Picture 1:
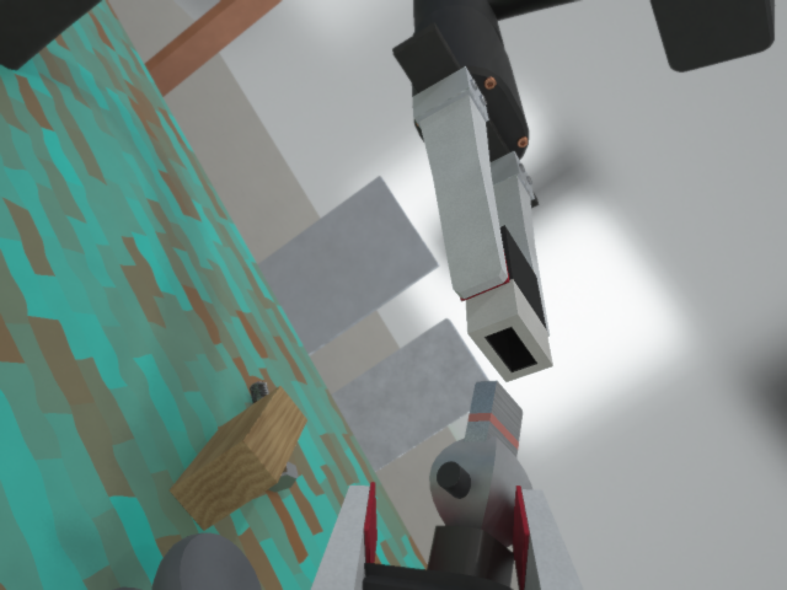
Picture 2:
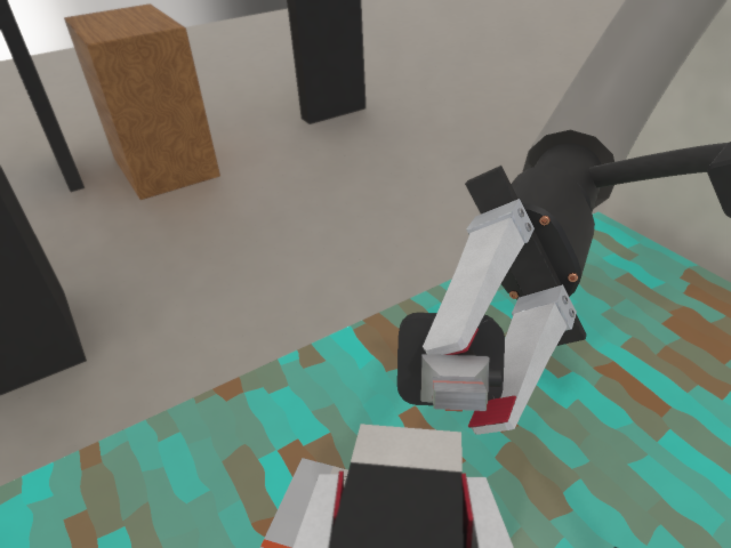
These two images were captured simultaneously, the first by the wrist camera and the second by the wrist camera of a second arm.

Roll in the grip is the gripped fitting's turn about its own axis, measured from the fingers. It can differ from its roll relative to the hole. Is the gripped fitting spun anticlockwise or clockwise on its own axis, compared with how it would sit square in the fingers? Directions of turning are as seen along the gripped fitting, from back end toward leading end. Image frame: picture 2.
anticlockwise
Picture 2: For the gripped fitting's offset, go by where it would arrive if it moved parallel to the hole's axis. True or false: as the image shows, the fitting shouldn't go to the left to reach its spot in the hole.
False
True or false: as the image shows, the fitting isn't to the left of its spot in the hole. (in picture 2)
True
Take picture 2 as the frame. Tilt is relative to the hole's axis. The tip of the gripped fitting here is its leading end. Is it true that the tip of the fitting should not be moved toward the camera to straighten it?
Yes
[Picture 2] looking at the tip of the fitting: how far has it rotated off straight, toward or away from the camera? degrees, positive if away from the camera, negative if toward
-16°
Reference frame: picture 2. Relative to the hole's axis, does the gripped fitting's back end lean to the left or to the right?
left
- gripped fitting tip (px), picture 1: [500, 395]
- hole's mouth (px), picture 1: [511, 350]
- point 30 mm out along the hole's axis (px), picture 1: [522, 432]
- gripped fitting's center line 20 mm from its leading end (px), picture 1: [488, 468]
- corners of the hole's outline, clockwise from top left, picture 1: [485, 337], [511, 327], [536, 363], [512, 372]
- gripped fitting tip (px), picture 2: [460, 400]
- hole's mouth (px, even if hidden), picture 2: [409, 453]
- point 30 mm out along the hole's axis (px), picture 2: [417, 393]
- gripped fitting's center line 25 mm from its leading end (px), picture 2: [454, 379]
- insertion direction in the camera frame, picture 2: [-0.13, 0.37, -0.92]
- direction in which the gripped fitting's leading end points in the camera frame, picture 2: [-0.07, 0.10, -0.99]
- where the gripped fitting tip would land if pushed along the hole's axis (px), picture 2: [461, 456]
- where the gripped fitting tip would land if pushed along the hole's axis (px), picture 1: [492, 323]
